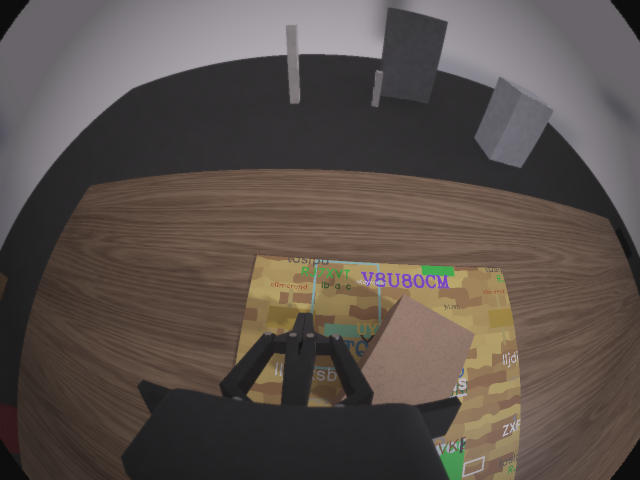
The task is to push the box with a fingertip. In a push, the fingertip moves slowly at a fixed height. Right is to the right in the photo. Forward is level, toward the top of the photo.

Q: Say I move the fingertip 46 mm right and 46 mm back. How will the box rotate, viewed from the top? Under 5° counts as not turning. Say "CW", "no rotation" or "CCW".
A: CCW
